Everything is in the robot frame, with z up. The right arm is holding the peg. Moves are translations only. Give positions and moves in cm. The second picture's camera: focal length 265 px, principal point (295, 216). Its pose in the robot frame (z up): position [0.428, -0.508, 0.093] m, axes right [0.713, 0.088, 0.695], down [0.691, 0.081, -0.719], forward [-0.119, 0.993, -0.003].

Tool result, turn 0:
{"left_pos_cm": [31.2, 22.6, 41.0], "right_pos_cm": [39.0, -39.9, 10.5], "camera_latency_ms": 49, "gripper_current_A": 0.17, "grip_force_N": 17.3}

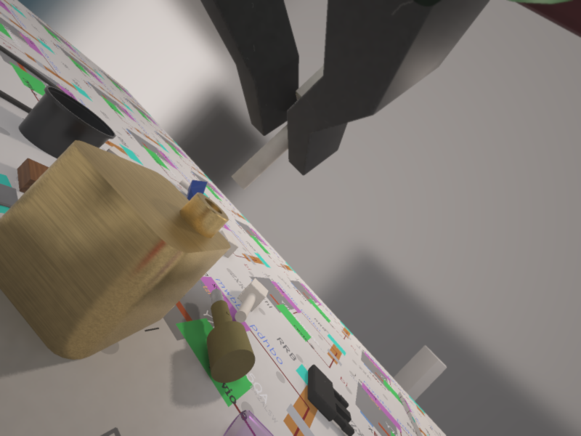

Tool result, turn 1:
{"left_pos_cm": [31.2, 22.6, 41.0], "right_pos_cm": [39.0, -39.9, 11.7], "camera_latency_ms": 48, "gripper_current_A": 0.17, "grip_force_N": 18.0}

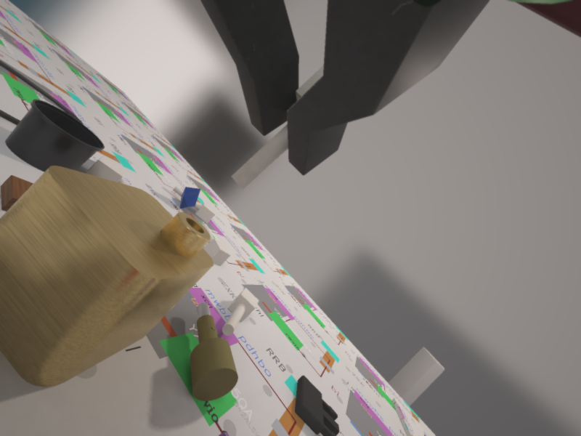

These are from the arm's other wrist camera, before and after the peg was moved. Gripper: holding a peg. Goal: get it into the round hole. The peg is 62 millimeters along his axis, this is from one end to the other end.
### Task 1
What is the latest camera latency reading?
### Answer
48 ms
